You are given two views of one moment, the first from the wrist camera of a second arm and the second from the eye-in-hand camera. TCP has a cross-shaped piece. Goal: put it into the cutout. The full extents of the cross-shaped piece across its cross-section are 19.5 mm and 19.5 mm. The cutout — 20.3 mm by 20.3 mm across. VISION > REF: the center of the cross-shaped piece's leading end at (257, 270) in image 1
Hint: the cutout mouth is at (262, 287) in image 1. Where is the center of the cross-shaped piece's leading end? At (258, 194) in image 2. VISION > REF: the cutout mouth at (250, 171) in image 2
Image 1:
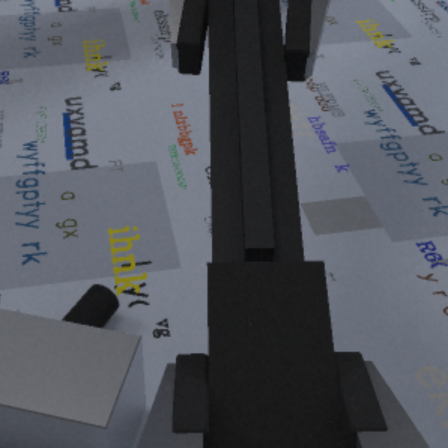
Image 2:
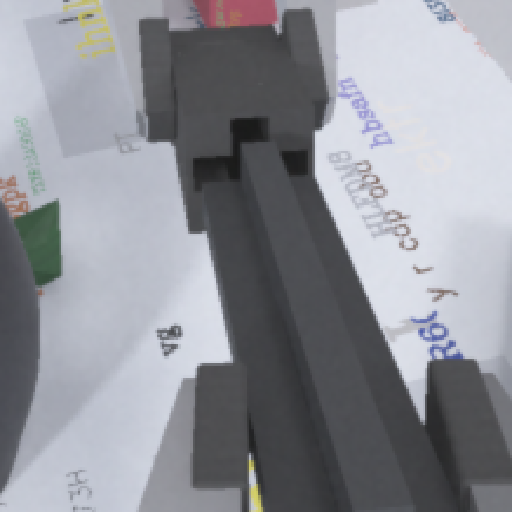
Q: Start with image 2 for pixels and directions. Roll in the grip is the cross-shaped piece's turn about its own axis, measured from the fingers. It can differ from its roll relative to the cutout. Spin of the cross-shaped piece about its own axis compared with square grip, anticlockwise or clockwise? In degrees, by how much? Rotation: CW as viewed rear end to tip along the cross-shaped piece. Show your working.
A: Across its tip, its midline runs from (201, 198) to (314, 190)
Square in the fingers, that would run from (201, 198) to (314, 190)
So it's rolled about 0°
So: 0°
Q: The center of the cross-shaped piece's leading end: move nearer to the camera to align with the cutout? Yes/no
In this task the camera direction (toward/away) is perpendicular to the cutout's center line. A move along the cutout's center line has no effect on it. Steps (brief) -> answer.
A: Image 2: tip at (258, 194), cutout at (250, 171)
Image 1: tip at (257, 270), cutout at (262, 287)
Let g be the gap along the axis, d the offset away from image 2's camera, and s the offset to the right in image 2
s ≈ 0.1 mm
In image 2 it looks 4.1 mm out along the axis: 0.44 g + 0.9 d = 4.1
In image 1 it looks 3.6 mm out along the axis: 0.9 g - 0.41 d + 0.14 s = 3.6
Solving: g = 5.0 mm, d = 2.1 mm
So: Yes
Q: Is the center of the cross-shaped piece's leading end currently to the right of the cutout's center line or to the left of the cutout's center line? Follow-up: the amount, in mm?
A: 0.1 mm right
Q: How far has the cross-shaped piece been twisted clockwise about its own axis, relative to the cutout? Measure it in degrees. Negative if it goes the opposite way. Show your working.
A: Across its tip, its midline runs from (201, 198) to (314, 190)
Matched to the cutout, that would run from (201, 198) to (314, 190)
So it's rolled about 0°
So: 0
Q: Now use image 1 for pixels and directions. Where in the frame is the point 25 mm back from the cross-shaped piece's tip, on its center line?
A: (252, 174)
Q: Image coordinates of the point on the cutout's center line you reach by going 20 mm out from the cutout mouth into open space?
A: (257, 205)
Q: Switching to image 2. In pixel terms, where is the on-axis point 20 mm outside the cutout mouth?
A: (267, 225)
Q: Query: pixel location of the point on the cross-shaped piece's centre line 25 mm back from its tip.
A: (281, 267)
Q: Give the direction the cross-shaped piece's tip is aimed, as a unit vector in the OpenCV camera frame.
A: [-0.11, -0.36, 0.93]
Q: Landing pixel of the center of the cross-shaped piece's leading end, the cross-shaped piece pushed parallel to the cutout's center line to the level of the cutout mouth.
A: (254, 181)
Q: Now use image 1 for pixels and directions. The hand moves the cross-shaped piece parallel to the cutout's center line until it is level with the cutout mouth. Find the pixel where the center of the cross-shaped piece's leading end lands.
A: (258, 291)
